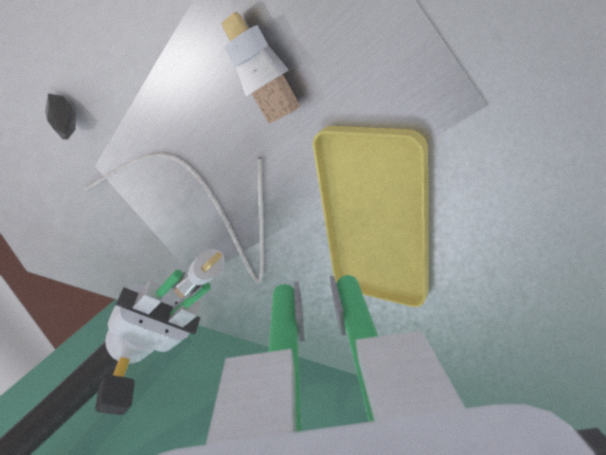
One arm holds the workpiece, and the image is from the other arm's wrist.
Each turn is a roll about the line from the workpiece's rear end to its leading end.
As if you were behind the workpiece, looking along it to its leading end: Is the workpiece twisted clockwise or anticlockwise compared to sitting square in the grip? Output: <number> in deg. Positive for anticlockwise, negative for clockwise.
25

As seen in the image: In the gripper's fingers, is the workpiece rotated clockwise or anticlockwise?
Clockwise
